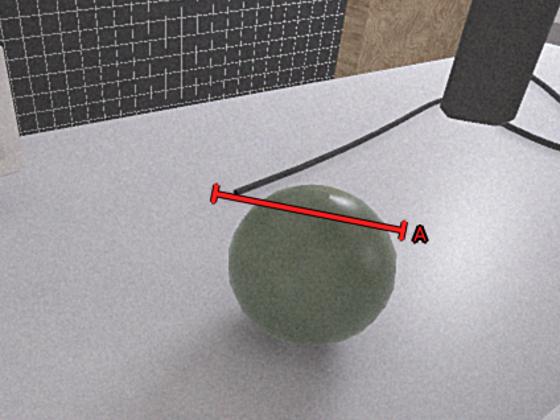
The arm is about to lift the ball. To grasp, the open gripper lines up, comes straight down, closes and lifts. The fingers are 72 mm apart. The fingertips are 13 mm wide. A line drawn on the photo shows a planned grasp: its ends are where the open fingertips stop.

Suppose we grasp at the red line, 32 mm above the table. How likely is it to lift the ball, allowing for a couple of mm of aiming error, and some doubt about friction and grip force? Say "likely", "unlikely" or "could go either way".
unlikely
